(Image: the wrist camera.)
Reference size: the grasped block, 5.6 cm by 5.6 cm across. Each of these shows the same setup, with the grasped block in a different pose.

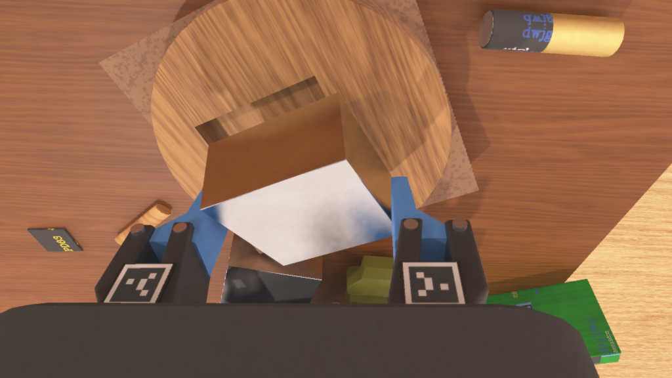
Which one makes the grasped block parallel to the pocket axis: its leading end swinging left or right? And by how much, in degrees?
right, 11°
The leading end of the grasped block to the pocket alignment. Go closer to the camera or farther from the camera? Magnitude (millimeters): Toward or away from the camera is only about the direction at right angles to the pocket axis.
farther, 7.6 mm
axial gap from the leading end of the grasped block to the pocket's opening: 9.5 mm

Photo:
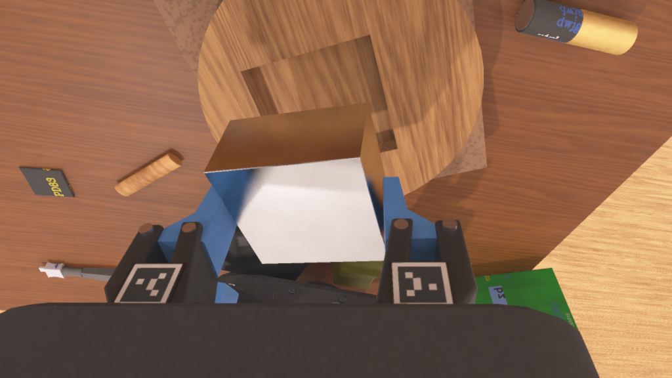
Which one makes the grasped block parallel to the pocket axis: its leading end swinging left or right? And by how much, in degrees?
left, 6°
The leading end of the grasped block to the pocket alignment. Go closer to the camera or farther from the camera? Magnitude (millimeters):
closer, 9.0 mm
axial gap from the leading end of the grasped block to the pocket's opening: 29.6 mm

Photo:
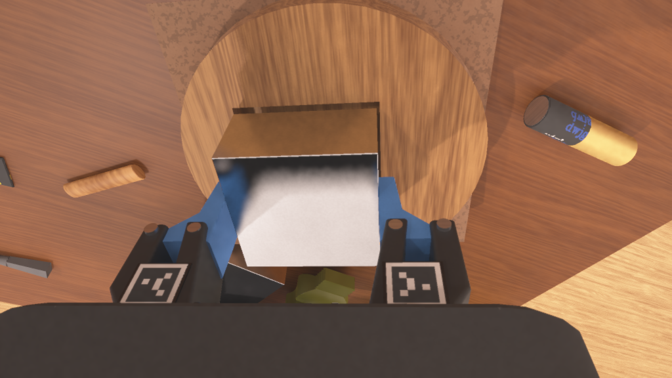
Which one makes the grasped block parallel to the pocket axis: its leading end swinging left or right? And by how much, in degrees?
0°
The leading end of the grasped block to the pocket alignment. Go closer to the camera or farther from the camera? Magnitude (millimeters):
0.0 mm
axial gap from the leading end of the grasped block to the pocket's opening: 2.7 mm

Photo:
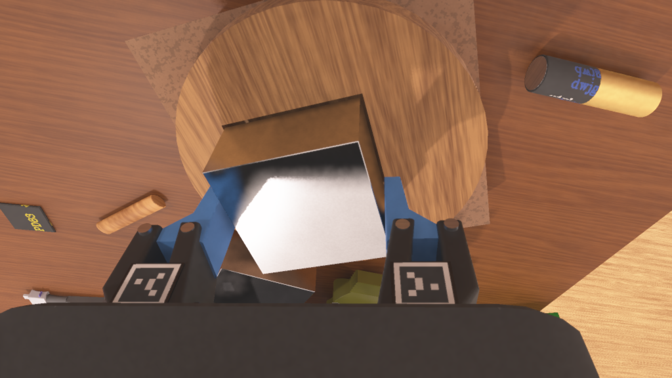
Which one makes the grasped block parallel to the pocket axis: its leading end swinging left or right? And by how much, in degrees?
0°
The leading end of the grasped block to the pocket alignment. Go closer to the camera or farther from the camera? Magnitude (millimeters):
0.0 mm
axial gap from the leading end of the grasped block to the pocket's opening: 0.2 mm

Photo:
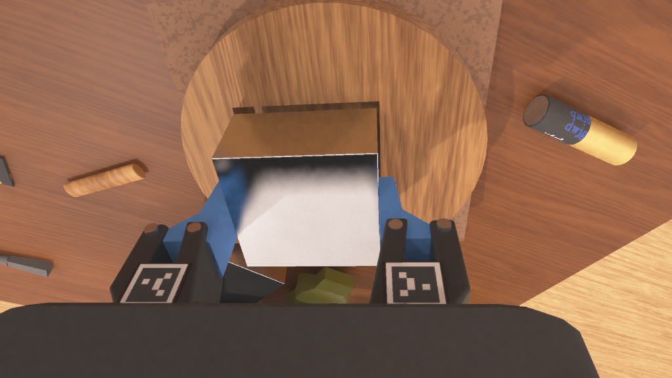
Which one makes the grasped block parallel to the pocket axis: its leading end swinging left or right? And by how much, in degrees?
0°
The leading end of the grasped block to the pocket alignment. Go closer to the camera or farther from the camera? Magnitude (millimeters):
0.0 mm
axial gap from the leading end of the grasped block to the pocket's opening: 3.1 mm

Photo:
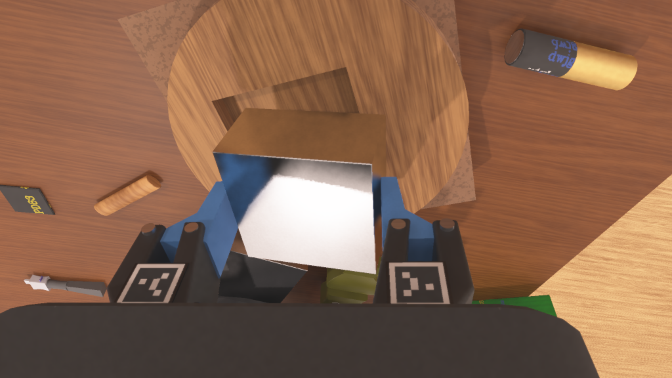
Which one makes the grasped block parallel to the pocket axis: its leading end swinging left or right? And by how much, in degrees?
left, 9°
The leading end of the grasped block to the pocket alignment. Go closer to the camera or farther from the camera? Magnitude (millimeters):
closer, 2.2 mm
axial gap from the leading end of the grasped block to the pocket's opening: 11.8 mm

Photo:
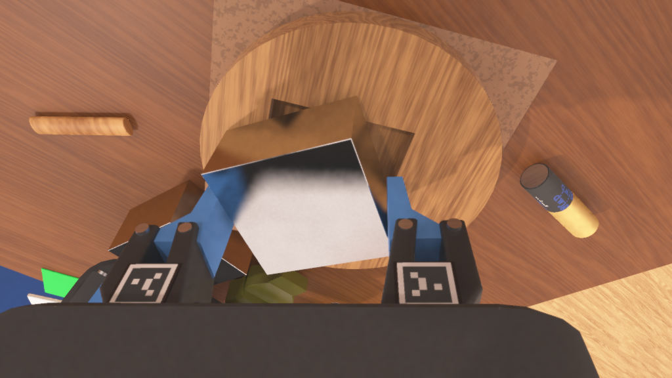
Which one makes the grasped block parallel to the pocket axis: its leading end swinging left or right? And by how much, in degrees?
left, 2°
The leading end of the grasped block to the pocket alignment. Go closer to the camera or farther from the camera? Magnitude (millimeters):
farther, 2.3 mm
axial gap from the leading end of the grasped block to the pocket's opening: 2.1 mm

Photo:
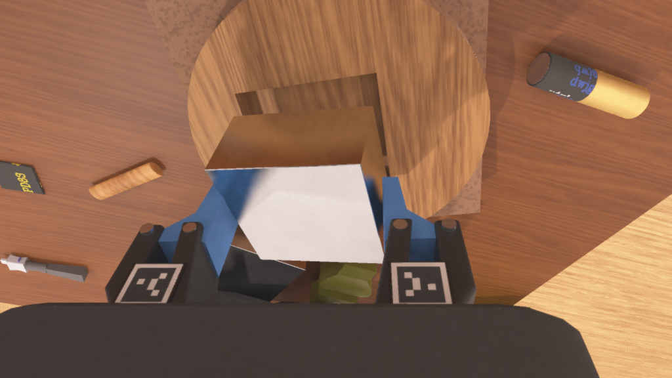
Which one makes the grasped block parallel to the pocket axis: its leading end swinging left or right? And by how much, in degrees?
left, 6°
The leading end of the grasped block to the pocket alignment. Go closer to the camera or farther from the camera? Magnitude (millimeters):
closer, 2.1 mm
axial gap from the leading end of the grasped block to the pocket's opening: 11.7 mm
